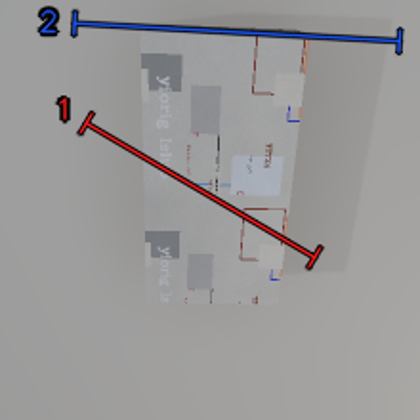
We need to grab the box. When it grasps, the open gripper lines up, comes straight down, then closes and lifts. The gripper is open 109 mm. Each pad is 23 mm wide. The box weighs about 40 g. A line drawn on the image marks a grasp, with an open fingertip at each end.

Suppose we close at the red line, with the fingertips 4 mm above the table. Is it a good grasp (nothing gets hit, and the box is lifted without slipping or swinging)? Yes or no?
Yes
